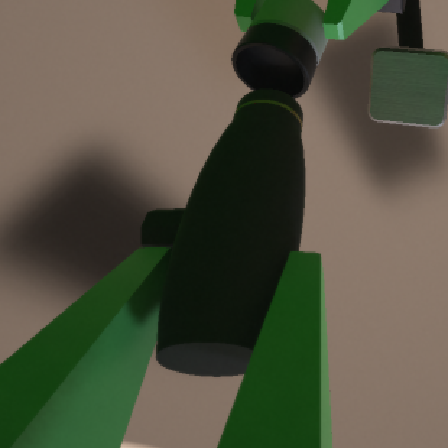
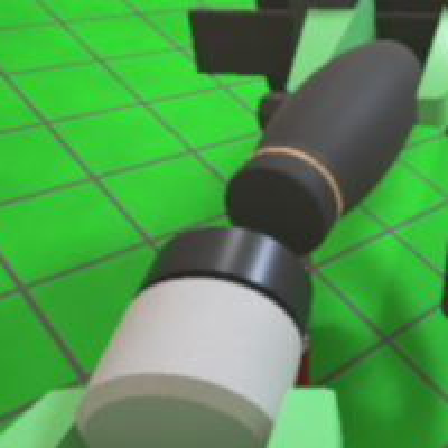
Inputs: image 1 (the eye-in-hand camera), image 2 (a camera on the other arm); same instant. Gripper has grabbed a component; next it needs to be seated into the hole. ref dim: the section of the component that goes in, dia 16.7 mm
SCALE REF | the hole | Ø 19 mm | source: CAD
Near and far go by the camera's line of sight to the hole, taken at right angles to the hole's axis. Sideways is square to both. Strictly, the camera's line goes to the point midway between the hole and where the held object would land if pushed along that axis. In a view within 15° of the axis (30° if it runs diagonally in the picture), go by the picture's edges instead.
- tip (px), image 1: (271, 112)
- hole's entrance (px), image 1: (270, 73)
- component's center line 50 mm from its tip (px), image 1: (223, 311)
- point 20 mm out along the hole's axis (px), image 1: (241, 130)
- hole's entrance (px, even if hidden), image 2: (234, 283)
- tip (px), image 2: (273, 215)
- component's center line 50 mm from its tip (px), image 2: (377, 87)
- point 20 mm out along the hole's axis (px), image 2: (267, 193)
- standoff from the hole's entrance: 11 mm
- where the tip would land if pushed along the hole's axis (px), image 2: (256, 267)
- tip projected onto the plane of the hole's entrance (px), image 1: (285, 82)
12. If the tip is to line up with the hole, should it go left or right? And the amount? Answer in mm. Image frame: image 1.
left, 5 mm
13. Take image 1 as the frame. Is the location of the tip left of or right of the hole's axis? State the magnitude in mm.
right, 5 mm
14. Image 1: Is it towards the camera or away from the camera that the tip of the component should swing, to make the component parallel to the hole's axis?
towards
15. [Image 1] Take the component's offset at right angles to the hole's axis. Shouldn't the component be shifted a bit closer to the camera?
Yes
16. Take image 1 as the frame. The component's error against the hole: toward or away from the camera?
Away
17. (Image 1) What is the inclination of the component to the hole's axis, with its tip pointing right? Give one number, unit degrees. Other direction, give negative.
-8
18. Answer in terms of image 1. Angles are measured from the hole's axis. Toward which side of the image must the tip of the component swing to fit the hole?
Right
